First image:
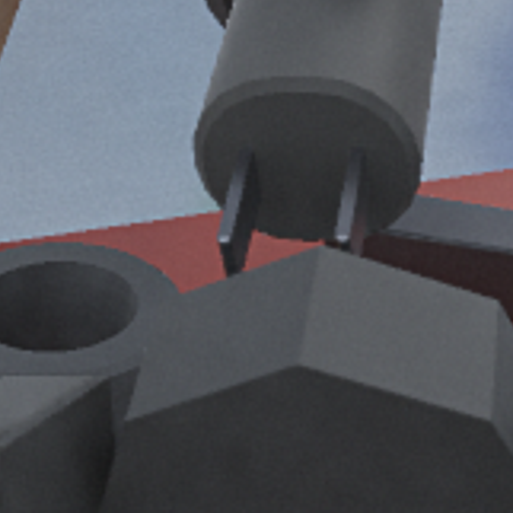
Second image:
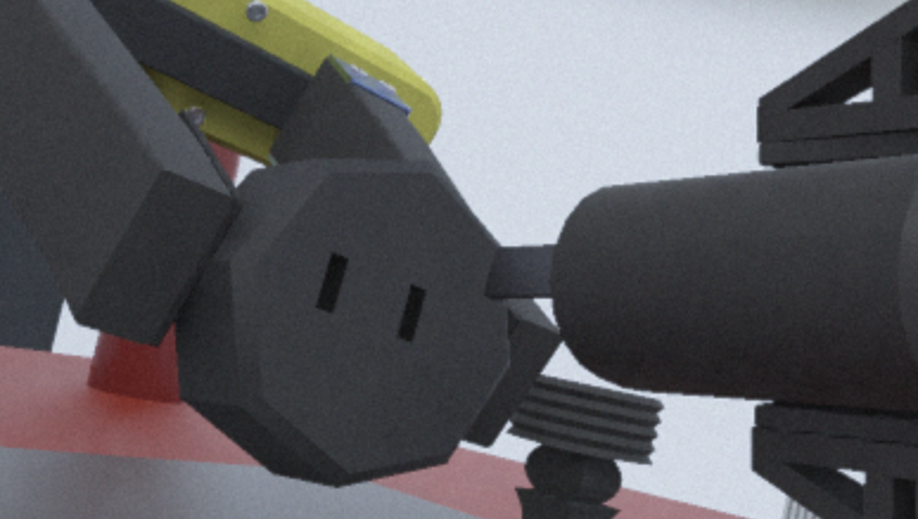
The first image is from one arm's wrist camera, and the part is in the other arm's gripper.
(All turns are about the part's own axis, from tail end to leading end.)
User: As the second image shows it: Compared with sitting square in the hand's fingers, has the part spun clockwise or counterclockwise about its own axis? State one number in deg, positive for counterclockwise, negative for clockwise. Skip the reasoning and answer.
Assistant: -19
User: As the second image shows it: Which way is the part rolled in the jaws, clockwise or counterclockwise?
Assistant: clockwise
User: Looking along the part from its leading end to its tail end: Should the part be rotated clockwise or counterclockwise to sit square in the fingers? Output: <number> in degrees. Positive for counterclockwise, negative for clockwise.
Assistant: -19
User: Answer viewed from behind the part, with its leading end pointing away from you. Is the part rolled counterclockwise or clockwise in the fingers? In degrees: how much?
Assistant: clockwise, 19°
